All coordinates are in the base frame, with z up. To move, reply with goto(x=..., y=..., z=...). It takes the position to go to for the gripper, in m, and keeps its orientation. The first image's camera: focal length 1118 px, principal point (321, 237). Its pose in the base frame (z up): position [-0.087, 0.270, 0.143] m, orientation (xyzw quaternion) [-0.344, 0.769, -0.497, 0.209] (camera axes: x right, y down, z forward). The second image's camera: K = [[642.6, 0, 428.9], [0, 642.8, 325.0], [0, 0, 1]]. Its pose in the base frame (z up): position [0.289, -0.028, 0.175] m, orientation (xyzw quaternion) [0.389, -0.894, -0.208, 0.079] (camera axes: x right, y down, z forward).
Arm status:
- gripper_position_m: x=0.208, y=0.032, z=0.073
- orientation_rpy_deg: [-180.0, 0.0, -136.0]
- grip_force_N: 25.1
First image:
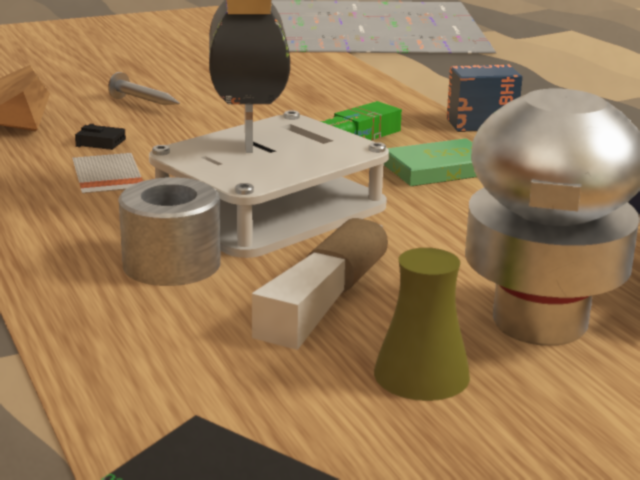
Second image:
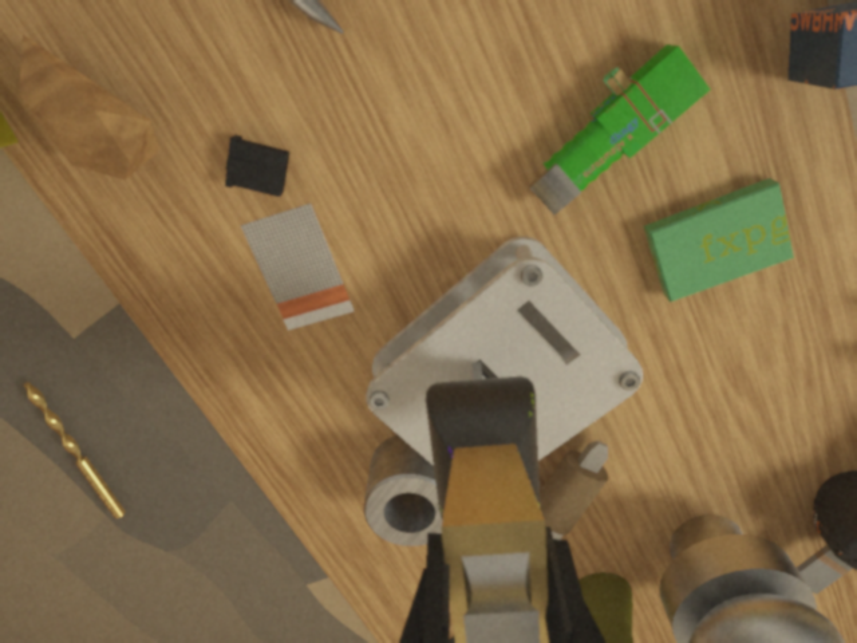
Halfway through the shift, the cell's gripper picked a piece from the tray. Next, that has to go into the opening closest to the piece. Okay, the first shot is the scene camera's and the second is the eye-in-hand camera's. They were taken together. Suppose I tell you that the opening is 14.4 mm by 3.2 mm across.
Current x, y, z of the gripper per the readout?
x=0.208, y=0.032, z=0.073
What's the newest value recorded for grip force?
25.1 N
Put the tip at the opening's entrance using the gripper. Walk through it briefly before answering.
Now at x=0.208, y=0.032, z=0.073
Move by x=-0.002, y=-0.004, z=0.000
x: 0.208 - 0.002 = 0.206
y: 0.032 - 0.004 = 0.028
z: 0.073 + 0.000 = 0.073
So: goto(x=0.206, y=0.028, z=0.073)
